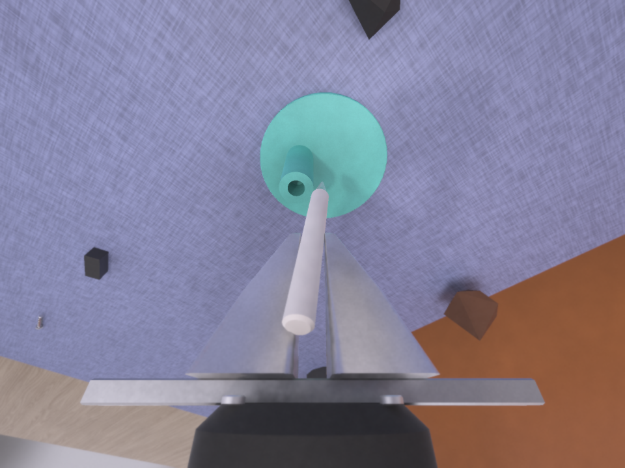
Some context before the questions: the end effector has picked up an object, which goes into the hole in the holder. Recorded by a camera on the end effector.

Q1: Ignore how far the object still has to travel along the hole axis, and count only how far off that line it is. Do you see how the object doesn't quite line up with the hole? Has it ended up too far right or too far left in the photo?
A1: It's ended up too far right.
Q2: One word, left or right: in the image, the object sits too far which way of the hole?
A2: right
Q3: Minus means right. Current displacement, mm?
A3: -14.8 mm
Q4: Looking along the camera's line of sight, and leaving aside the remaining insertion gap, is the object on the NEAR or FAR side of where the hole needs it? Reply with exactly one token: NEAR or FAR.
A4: NEAR
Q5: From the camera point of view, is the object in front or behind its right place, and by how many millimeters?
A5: In front, 4.0 mm
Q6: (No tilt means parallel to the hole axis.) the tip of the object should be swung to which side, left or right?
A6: left
